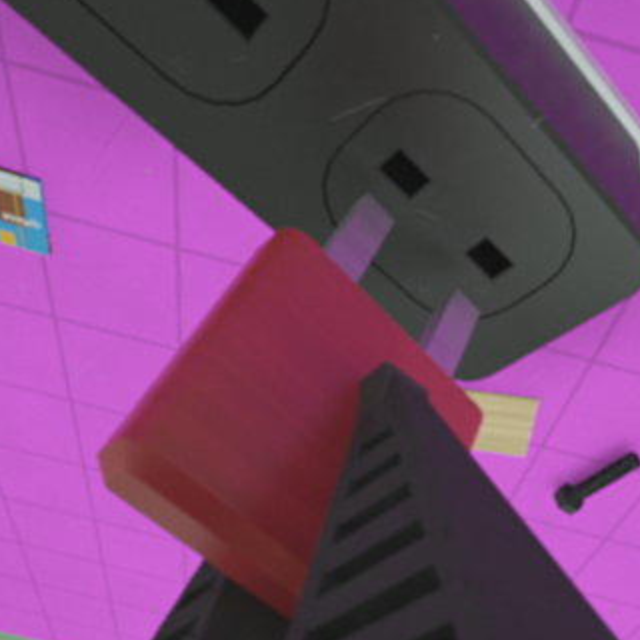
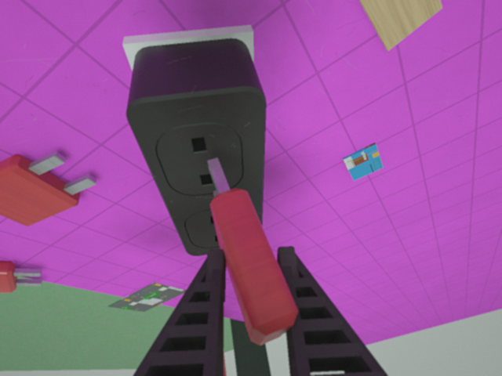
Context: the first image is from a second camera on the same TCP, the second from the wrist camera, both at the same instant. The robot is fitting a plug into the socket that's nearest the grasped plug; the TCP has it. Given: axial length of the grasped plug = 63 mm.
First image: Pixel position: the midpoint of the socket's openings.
[448, 219]
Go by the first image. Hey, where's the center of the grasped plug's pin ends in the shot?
[419, 258]
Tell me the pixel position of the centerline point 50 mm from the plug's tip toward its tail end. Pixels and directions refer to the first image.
[292, 487]
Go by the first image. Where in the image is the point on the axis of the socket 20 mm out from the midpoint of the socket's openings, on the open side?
[434, 289]
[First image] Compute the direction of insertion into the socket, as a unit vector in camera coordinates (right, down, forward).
[0.16, -0.74, 0.66]
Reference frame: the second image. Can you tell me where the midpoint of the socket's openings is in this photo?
[203, 164]
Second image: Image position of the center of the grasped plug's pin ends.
[215, 179]
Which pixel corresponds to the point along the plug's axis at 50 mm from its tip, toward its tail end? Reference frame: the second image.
[258, 295]
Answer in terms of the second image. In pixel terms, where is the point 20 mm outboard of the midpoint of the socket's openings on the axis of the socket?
[206, 200]
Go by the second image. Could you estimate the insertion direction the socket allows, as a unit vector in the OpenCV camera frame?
[-0.17, -0.78, 0.61]
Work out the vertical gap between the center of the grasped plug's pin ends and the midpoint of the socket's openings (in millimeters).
8.7 mm
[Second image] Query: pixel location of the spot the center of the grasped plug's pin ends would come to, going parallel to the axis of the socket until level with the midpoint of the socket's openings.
[213, 164]
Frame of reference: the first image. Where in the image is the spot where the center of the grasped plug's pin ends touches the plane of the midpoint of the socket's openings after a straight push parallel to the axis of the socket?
[426, 230]
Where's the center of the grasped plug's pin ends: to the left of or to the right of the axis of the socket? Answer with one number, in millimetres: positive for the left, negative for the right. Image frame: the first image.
3.5
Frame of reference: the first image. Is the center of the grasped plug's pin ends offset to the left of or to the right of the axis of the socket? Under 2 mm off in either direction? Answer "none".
Left
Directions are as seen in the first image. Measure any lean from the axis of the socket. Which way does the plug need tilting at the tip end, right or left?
Left
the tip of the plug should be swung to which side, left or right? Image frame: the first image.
left
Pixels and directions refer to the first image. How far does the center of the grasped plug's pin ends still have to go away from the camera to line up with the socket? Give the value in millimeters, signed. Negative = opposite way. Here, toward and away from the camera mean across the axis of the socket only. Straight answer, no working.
-3.1
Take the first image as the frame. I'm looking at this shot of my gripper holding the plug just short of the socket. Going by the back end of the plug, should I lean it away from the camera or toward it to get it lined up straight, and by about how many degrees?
Toward the camera, 5.0°
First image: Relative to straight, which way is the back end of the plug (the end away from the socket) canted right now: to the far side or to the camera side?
Far side
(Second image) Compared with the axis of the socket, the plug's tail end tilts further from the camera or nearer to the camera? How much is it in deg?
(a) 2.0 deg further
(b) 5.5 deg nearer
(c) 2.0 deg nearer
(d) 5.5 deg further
d
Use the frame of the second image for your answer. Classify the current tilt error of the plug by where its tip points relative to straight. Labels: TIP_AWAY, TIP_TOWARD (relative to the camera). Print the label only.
TIP_TOWARD
